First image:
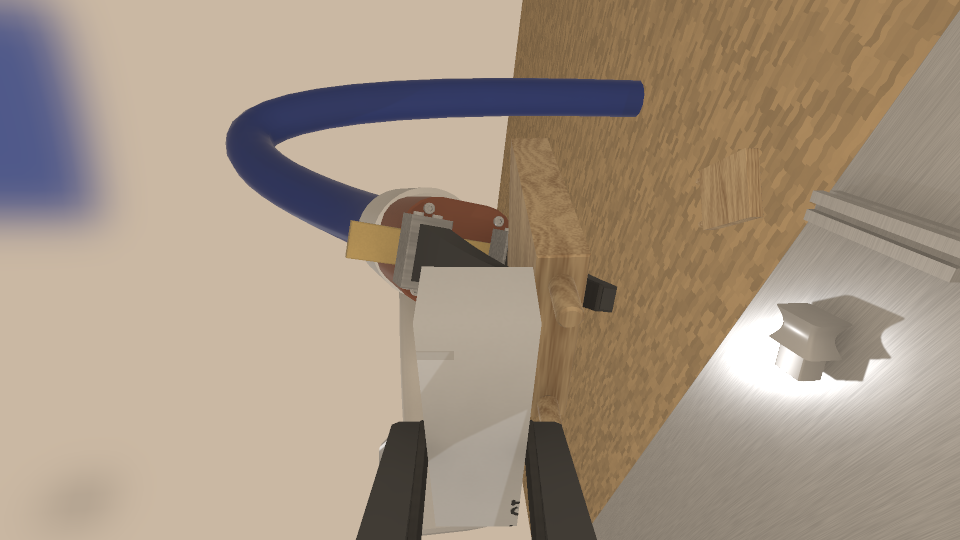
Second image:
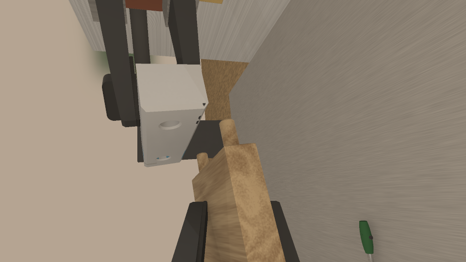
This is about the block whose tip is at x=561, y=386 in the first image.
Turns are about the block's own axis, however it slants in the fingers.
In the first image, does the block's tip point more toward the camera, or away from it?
toward
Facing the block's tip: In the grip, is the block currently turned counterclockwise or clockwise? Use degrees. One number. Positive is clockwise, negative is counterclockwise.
-21
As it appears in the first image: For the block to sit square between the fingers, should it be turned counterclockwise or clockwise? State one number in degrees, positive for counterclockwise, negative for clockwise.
-21
